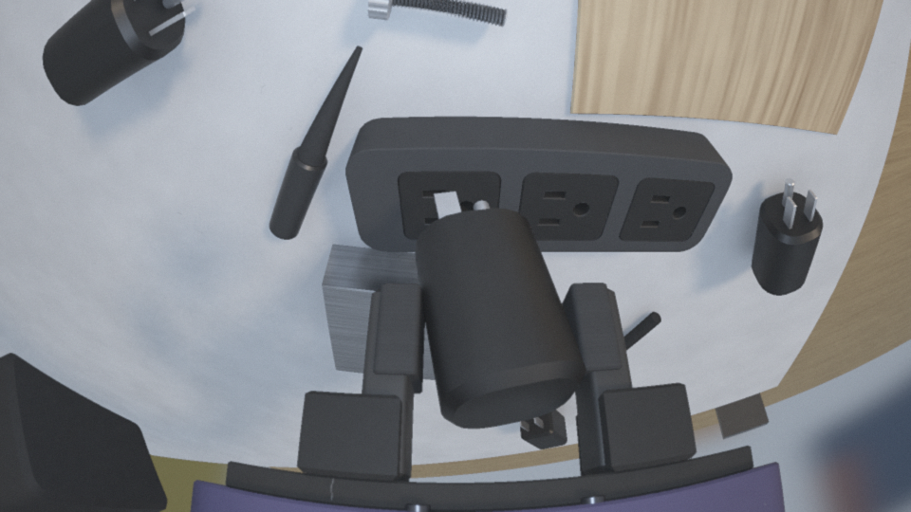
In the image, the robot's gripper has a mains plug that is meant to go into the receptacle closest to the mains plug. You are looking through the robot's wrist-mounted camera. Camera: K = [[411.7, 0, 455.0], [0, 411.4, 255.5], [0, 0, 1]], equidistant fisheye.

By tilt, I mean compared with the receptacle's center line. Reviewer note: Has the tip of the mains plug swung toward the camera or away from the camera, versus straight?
The tip has swung 2° toward the camera.
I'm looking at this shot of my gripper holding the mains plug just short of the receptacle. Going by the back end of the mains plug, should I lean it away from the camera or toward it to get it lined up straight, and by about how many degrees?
Toward the camera, 2°
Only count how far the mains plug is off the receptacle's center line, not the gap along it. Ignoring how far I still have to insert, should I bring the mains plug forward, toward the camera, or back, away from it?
I should bring it back.
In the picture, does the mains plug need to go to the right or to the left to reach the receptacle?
It needs to go to the left.
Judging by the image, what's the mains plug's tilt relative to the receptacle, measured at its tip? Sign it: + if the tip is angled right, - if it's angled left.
-10°
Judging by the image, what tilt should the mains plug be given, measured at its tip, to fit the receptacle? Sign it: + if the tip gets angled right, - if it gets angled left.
10°
